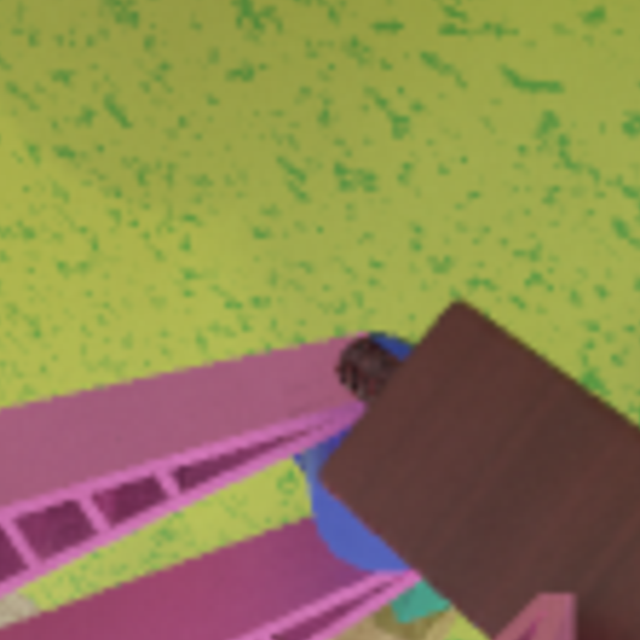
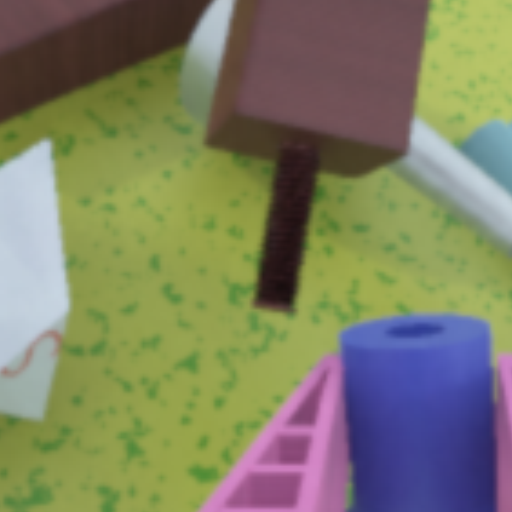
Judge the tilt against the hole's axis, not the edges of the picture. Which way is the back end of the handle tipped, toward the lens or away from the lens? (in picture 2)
Away from the lens

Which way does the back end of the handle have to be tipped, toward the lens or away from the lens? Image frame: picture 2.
Toward the lens

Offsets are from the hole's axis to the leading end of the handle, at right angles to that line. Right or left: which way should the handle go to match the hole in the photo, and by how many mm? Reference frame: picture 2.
Right, 16.6 mm

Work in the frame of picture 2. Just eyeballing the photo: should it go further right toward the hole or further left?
It should go further right.

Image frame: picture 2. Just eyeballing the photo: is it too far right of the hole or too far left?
It's too far left.

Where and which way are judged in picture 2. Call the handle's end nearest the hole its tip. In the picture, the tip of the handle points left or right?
left

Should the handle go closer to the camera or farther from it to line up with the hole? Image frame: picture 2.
Closer

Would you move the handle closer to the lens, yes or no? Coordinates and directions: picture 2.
Yes
